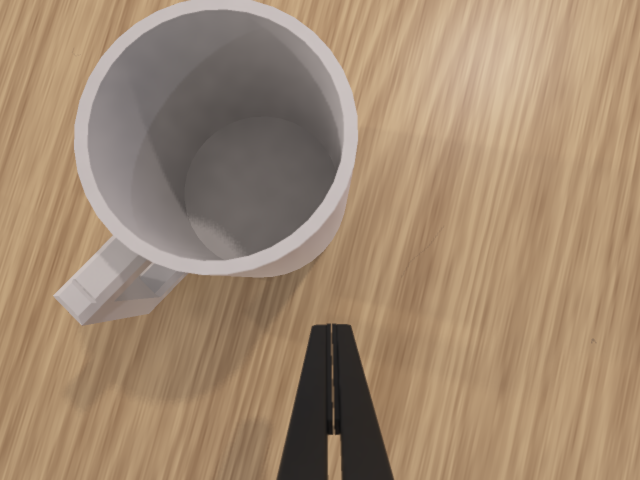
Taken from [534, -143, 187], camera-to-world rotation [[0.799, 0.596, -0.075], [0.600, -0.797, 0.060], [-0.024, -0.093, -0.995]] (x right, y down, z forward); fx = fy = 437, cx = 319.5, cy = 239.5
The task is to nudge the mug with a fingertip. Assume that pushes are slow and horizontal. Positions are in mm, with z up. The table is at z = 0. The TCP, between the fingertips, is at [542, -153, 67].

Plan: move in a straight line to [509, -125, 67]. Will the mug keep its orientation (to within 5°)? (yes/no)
no

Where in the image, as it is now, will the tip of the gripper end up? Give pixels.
[296, 177]

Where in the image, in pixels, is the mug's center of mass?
[236, 186]

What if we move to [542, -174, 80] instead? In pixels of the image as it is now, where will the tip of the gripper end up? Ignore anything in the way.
[280, 405]

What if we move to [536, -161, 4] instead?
[308, 320]
